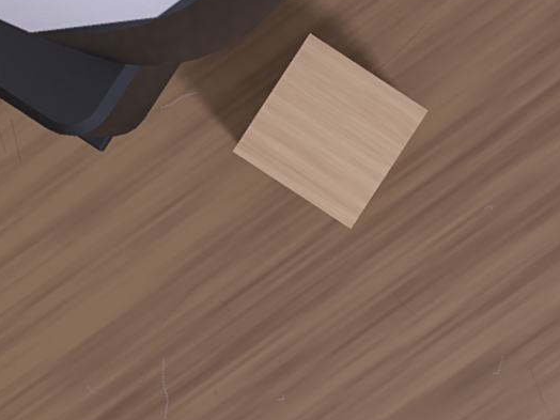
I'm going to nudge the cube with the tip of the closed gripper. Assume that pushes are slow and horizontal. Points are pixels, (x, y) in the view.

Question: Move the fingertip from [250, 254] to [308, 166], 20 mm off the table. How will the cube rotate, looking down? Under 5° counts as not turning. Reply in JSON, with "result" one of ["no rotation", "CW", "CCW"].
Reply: {"result": "no rotation"}
